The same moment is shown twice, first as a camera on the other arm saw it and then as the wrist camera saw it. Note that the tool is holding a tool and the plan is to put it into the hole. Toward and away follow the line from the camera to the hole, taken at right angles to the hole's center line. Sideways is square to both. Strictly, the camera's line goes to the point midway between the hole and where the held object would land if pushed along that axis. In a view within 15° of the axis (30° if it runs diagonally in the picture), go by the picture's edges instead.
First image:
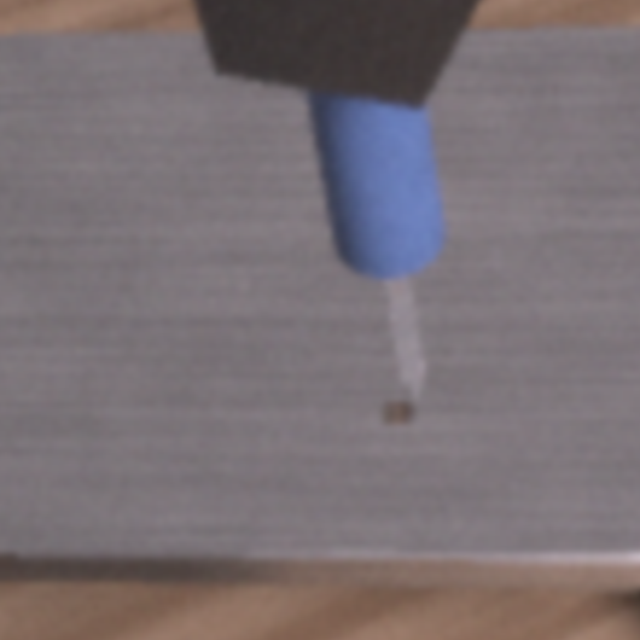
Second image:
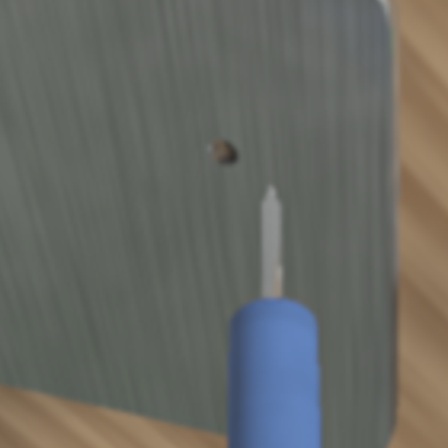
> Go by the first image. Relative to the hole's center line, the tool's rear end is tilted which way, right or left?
Left
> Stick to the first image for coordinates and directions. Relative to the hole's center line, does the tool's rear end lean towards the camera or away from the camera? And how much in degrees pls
19.0° towards
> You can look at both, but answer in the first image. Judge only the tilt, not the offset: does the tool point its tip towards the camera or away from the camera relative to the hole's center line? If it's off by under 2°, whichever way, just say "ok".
Away
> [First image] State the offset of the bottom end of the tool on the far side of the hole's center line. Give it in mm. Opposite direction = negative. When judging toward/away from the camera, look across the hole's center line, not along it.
-8.1
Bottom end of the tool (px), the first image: (416, 396)
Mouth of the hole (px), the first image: (397, 412)
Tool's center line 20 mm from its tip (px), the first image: (387, 224)
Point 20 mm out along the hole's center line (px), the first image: (381, 192)
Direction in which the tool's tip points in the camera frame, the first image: [0.14, 0.74, 0.65]
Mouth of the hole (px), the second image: (223, 152)
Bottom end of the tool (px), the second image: (270, 187)
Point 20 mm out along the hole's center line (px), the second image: (154, 282)
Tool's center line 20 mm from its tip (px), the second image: (272, 336)
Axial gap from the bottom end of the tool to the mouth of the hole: 6.6 mm
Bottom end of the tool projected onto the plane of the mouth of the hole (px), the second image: (291, 145)
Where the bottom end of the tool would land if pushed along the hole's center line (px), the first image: (421, 469)
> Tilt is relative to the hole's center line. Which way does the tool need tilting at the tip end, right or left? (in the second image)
Right
